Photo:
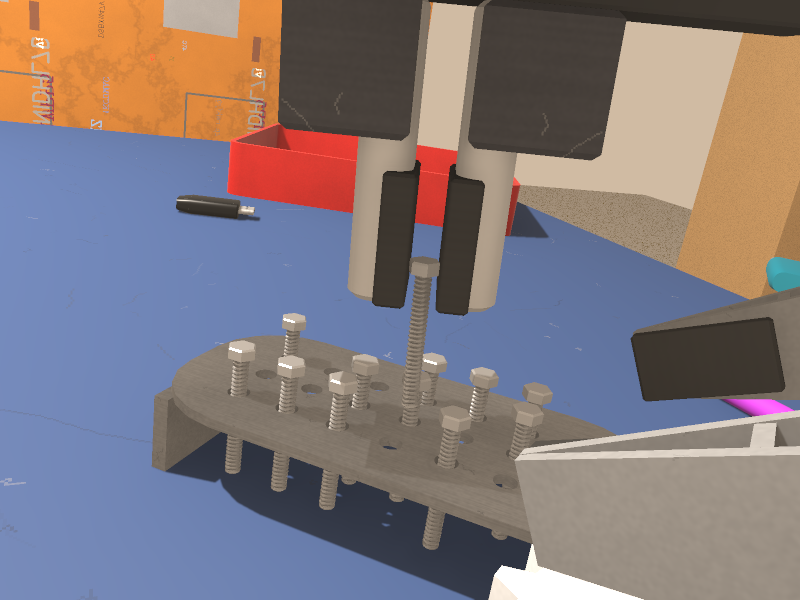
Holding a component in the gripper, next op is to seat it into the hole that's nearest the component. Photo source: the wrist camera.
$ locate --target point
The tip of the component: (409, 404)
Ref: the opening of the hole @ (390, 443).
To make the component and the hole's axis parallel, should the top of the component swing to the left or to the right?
right

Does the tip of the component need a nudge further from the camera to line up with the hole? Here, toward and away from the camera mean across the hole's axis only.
no

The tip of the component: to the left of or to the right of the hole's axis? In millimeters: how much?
right, 2.1 mm

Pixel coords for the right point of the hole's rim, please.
(402, 445)

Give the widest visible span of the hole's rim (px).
24 px

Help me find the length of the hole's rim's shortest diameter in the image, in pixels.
12 px

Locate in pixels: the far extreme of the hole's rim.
(391, 437)

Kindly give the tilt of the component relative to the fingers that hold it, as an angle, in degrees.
0°

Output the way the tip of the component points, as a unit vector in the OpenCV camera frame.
[-0.09, 0.94, 0.32]

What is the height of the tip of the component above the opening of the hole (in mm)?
5.8 mm

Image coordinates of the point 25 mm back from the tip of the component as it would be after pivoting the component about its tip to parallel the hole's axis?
(432, 266)

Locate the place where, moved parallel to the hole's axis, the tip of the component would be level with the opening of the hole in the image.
(404, 434)
